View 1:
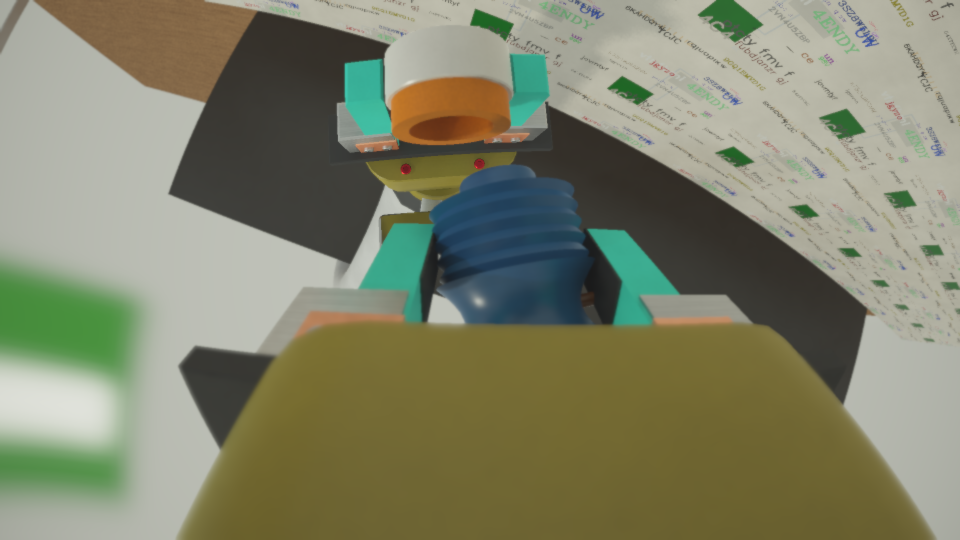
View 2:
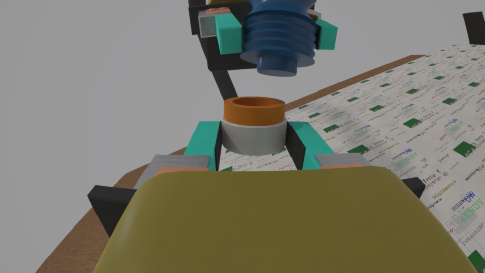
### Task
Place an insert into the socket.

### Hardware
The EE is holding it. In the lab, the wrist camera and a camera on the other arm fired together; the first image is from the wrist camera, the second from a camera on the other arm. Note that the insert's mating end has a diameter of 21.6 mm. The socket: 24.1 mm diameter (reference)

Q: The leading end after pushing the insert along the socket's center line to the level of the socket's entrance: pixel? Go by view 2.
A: (275,101)
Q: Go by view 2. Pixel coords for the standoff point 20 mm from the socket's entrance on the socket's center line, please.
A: (255,64)
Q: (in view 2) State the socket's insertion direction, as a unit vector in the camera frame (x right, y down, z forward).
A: [0.00, 0.93, 0.36]
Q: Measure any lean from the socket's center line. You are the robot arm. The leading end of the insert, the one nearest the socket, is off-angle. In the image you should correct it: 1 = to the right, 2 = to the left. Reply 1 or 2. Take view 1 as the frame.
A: 1
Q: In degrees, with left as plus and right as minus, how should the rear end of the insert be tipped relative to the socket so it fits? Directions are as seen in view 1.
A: +6°
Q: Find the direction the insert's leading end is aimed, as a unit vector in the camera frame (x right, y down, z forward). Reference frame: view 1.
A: [-0.18, -0.97, 0.14]
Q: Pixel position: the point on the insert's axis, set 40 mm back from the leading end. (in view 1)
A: (524,322)
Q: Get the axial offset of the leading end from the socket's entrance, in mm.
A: 15.4 mm
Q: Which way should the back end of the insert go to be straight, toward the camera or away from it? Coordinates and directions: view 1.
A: Away from the camera, by 11°.
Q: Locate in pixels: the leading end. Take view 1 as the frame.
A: (496,179)
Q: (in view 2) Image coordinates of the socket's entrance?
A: (254,101)
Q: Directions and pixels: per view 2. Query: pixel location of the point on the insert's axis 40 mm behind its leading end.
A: (280,7)
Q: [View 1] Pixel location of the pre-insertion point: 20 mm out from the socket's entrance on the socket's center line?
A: (456,198)
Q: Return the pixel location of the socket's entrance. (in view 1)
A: (451,129)
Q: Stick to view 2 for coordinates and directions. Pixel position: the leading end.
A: (276,73)
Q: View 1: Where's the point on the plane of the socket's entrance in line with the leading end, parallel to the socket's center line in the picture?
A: (492,127)
